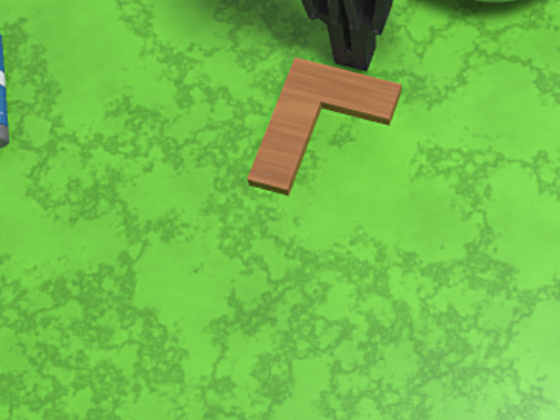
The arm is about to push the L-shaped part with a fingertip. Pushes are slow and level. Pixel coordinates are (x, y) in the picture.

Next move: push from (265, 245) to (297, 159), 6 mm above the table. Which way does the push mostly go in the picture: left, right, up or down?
up

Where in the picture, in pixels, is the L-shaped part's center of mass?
(315, 115)

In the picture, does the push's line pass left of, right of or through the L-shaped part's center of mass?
Through it

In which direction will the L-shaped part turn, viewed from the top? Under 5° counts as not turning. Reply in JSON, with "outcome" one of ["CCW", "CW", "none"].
{"outcome": "none"}
